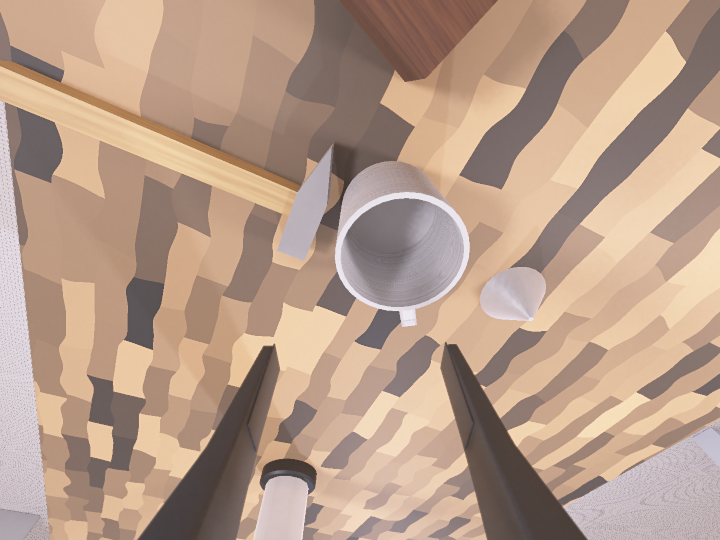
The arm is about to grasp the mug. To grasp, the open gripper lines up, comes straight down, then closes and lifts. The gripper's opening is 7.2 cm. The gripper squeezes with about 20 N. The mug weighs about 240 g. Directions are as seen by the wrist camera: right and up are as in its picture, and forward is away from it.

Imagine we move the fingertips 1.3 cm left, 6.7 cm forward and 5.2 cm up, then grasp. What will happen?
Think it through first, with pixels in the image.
Open fingertips: [285, 248] and [395, 247]
Their height above the table: 8.2 cm
Way in: clear.
The fingers overlap it by 0.7 cm from their tips.
Width at the pads: 0.5 cm
Once gripped, the pads press on it head-on.
Weight: about 240 g
Center of mass: [394, 233], 4.3 cm horizontally from the middle of where it's gripped
The pads can hold that.
Answer: It's held firmly, and lifts cleanly.

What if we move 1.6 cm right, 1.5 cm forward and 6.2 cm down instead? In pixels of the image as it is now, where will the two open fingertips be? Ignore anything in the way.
[318, 474] and [465, 472]

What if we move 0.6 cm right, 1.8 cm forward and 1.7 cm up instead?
[300, 311] and [445, 310]

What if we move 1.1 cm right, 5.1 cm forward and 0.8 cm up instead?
[319, 320] and [438, 319]

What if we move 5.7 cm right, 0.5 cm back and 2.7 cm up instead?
[408, 294] and [579, 293]

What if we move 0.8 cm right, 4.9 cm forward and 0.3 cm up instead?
[313, 328] and [433, 327]

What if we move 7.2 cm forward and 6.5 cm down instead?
[306, 421] and [413, 421]

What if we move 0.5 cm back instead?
[274, 359] and [445, 358]

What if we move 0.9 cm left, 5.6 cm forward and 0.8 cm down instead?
[287, 343] and [403, 343]
